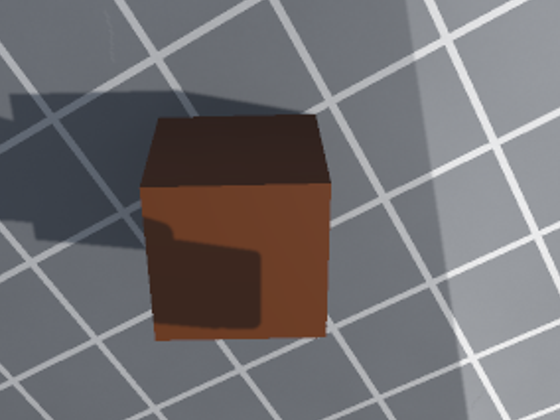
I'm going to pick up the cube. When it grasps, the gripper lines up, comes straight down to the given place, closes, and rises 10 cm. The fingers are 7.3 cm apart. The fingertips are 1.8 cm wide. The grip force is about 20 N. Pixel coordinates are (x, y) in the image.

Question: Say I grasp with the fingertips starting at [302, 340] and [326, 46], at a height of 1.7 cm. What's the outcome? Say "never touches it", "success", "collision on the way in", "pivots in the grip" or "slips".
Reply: success
